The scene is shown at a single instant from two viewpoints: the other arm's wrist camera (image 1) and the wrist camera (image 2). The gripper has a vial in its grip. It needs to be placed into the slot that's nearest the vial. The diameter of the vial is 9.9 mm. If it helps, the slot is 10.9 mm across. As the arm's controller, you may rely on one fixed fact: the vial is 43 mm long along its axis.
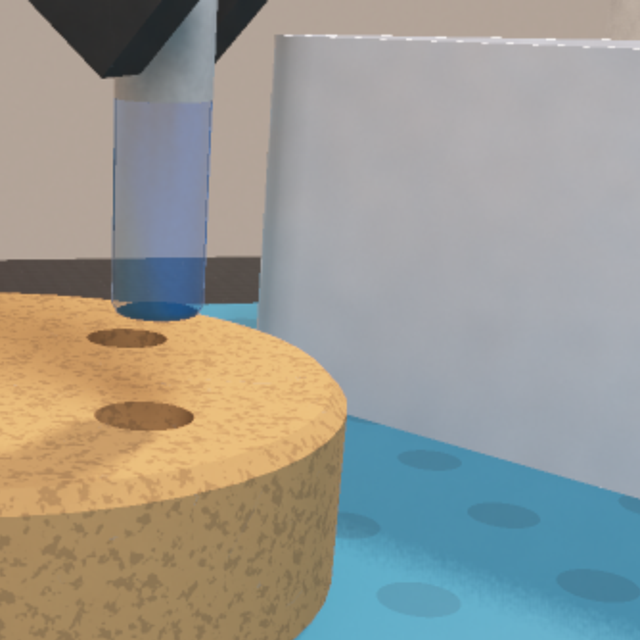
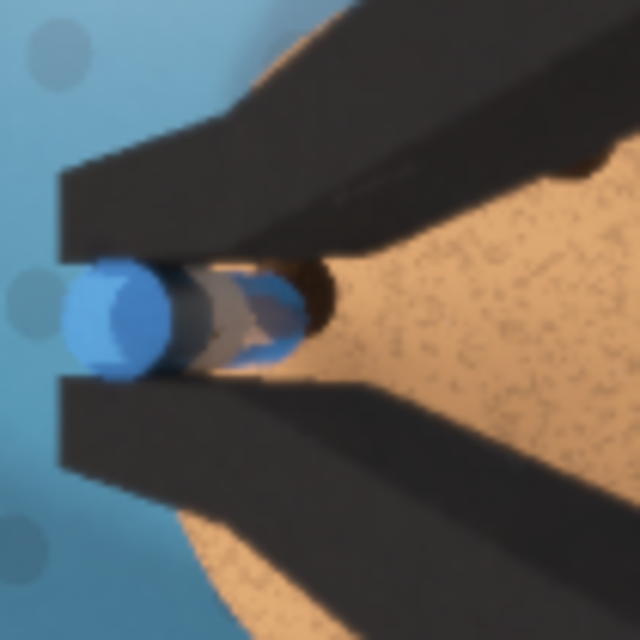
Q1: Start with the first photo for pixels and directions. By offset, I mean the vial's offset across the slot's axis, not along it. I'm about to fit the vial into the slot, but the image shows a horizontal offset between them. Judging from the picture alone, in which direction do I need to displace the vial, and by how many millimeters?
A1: Left, 1 mm.

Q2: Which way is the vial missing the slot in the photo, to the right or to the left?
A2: It's missing it to the right.

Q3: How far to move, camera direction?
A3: 2 mm toward the camera.

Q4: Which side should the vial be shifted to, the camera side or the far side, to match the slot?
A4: The camera side, 2 mm.

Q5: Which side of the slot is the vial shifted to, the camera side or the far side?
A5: The far side, 2 mm.
